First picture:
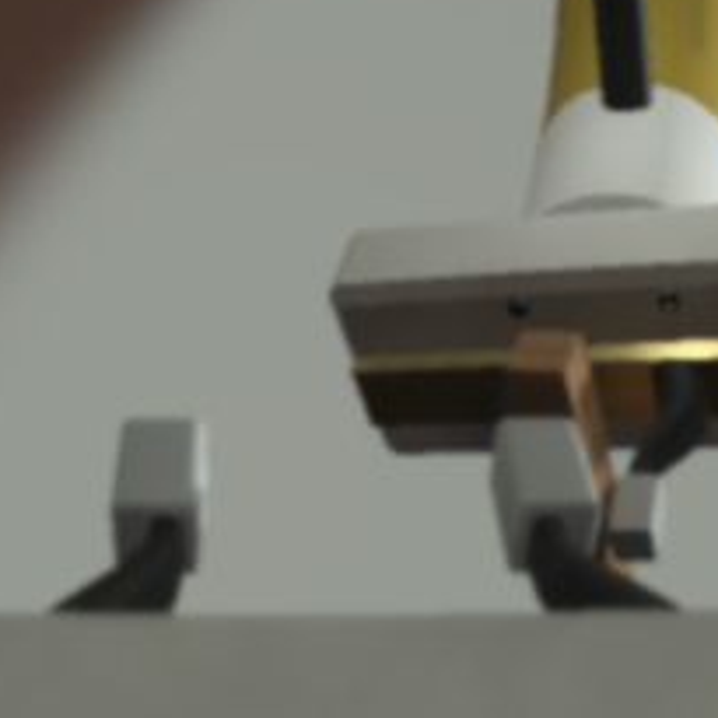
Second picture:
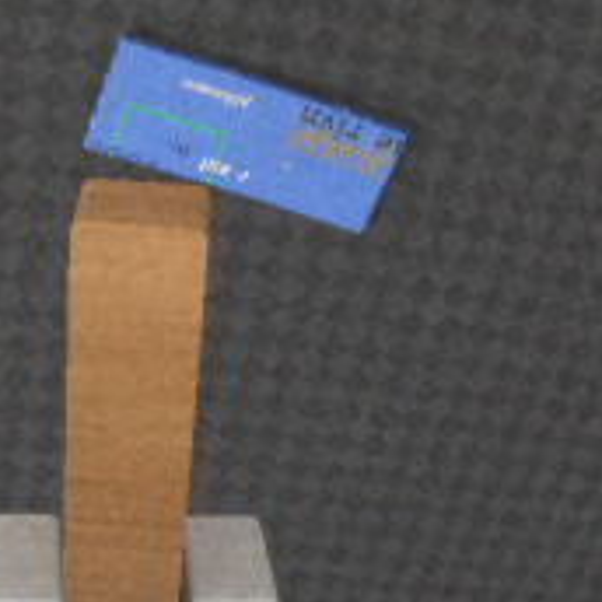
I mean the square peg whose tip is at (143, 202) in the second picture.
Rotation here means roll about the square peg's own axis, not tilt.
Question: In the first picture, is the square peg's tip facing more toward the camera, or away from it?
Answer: Toward
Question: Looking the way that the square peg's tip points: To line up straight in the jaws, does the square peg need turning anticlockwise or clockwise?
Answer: Clockwise
